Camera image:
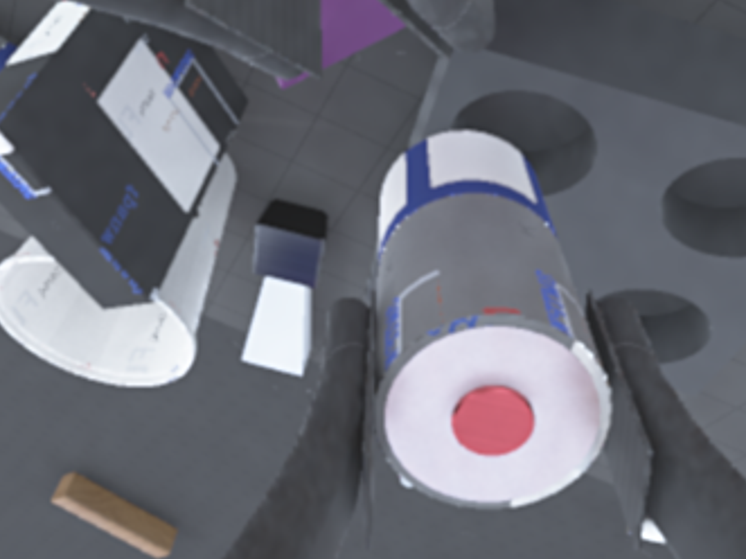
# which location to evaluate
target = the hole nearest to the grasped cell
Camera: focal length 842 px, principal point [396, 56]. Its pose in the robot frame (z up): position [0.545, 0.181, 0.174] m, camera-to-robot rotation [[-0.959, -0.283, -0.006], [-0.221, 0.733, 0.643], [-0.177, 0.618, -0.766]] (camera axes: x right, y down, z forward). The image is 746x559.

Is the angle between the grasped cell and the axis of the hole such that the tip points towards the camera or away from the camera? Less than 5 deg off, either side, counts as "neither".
Away
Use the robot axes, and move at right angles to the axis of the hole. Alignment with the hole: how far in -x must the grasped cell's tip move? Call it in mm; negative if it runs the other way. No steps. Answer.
+12.3
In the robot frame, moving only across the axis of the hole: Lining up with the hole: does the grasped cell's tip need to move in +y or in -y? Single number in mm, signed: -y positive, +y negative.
-2.3
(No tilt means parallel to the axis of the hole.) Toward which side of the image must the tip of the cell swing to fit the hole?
Right
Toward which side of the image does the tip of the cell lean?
Left
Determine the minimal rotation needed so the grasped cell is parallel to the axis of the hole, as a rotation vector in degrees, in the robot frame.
[-22, 5, 0]
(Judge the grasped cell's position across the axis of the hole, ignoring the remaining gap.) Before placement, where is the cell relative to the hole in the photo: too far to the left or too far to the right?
It's too far to the left.
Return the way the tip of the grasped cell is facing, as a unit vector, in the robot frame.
[0.08, 0.38, -0.92]
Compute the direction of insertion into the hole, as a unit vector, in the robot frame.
[0.00, 0.00, -1.00]
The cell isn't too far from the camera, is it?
No, it isn't.
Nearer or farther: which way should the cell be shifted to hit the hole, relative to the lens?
Farther
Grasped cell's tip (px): [460, 203]
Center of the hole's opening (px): [521, 146]
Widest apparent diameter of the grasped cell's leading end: 159 px
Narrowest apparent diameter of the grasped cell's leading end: 141 px
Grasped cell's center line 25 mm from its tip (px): [470, 271]
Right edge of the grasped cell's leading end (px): [539, 209]
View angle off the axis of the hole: 44 deg
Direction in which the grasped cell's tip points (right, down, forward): [0.00, -0.32, 0.95]
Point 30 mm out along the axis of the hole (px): [511, 250]
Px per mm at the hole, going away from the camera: 3.1
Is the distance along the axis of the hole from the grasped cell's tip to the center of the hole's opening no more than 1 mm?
No
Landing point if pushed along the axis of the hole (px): [473, 124]
